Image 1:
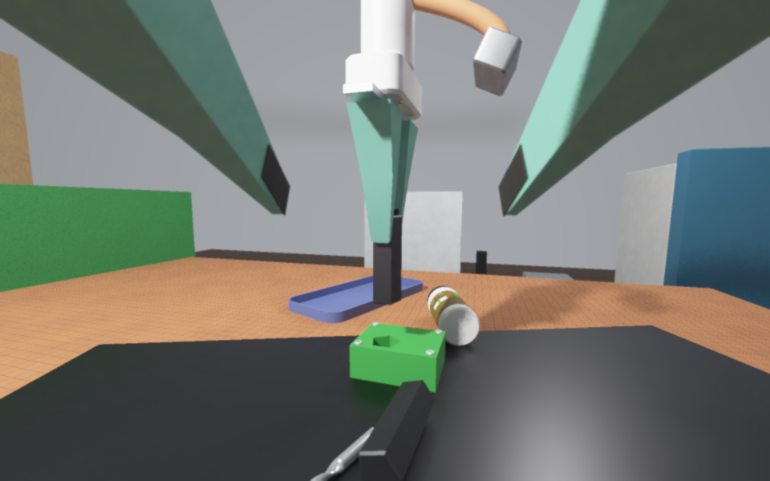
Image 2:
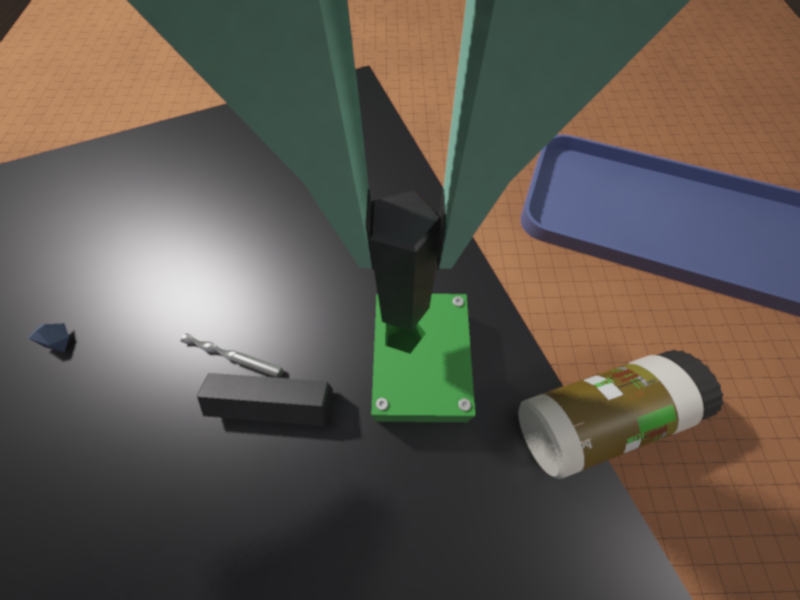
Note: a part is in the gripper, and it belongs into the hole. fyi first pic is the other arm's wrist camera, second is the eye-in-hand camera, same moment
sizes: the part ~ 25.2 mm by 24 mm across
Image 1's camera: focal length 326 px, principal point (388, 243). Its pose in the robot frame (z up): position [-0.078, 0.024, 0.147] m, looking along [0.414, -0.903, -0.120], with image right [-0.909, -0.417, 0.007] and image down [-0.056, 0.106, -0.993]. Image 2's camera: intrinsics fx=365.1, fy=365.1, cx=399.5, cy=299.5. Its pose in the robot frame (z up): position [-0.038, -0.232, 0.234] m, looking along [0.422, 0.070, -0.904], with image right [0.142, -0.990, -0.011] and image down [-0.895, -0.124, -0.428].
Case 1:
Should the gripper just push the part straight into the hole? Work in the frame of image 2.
Yes. It's lined up and straight, so guide it straight in.
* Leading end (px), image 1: (385, 301)
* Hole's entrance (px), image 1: (385, 341)
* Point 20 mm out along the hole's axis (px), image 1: (385, 319)
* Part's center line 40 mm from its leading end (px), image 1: (386, 255)
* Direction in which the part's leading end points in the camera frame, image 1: [-0.01, 0.99, 0.12]
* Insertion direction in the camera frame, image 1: [-0.01, 0.99, 0.12]
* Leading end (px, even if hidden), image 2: (403, 308)
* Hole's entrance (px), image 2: (403, 333)
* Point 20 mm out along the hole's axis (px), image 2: (403, 320)
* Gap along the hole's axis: 35.9 mm
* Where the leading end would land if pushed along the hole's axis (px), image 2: (403, 333)
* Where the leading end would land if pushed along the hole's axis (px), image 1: (385, 341)
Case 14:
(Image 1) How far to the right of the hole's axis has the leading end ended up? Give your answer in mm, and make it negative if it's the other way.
0.0
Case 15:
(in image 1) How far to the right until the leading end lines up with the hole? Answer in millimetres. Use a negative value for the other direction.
0.0
